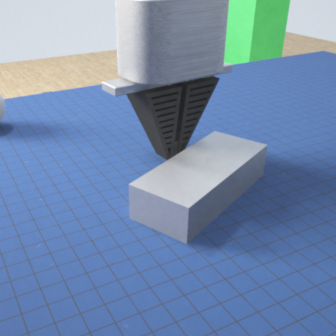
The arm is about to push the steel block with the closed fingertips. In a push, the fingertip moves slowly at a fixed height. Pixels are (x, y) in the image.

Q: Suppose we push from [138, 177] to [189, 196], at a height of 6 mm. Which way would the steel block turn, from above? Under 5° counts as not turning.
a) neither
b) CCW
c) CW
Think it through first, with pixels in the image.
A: In the image, it goes mostly right.
The center of mass is at [202, 179]. Projected to the push's height, it's at [202, 187].
The push's line passes below the center of mass.
Pushing right, below the center of mass, turns it counterclockwise.
Answer: b
